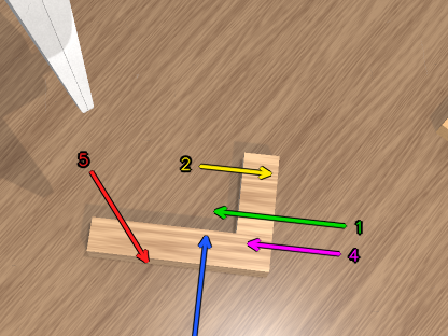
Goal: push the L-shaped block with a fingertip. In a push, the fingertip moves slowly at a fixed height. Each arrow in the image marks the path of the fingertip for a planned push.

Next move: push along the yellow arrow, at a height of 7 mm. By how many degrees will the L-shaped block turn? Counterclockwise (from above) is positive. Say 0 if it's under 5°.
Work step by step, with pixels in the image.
The push goes from (201, 166) to (269, 173).
In the image, it goes mostly right.
The center of mass is at (205, 231).
The push's line passes above the center of mass.
Pushing right, above the center of mass, turns it clockwise.
Answer: -17
